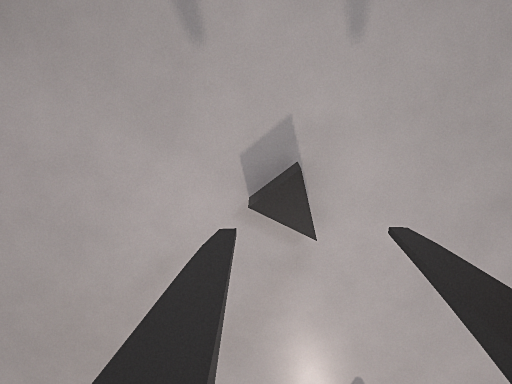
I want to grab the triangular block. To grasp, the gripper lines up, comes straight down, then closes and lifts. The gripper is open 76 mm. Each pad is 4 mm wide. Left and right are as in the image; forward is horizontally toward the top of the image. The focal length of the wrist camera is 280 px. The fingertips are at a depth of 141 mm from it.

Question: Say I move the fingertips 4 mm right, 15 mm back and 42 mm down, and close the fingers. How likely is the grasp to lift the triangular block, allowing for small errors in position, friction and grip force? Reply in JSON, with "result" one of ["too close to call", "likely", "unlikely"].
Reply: {"result": "likely"}

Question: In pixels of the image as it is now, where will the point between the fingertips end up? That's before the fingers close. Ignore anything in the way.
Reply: (304, 220)

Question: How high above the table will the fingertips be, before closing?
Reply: 11 mm
